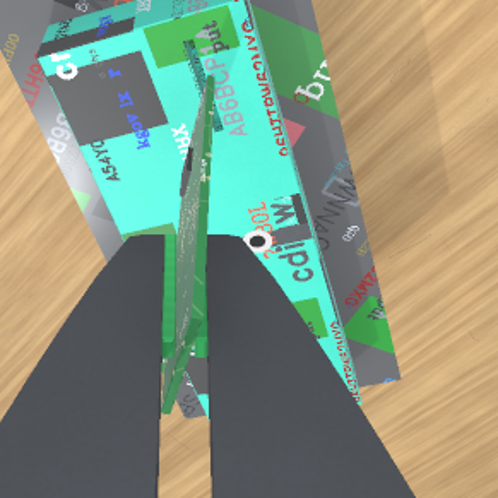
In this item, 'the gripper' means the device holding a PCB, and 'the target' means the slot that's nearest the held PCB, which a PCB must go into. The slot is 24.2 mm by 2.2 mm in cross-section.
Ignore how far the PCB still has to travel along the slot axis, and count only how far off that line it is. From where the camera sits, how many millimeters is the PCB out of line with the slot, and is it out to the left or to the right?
1.2 mm, to the left
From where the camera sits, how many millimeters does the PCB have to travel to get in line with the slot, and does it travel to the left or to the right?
1.2 mm, to the right
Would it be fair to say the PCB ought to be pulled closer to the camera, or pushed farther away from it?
pulled
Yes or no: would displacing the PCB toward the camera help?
Yes
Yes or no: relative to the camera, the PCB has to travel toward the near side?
Yes
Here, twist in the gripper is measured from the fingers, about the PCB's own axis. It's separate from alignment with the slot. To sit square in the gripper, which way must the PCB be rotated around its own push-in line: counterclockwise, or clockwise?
It must be rotated counterclockwise, by 12 degrees.
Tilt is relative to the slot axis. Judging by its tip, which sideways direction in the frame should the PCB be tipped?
Left
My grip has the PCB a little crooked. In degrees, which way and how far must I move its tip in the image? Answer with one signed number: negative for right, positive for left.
3°
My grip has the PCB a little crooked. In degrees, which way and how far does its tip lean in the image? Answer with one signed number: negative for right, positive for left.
-3°
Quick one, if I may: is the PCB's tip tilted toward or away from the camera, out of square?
Toward
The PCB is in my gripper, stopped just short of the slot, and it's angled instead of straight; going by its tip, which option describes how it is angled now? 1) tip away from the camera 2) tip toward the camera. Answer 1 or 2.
2
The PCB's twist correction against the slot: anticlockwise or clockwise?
The twist correction is anticlockwise.
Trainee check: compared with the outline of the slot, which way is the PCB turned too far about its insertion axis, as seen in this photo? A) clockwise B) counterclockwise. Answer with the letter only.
A
